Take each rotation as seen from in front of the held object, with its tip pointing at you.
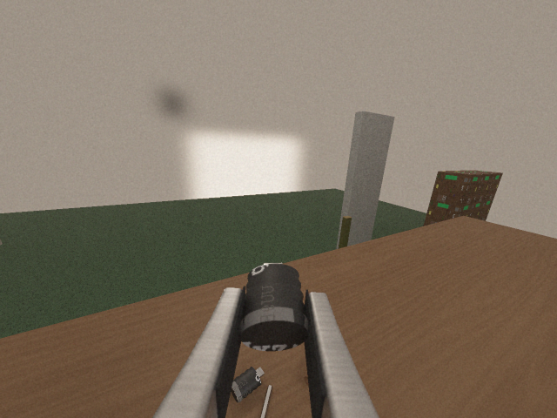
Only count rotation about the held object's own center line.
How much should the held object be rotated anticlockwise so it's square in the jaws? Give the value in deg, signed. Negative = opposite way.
5
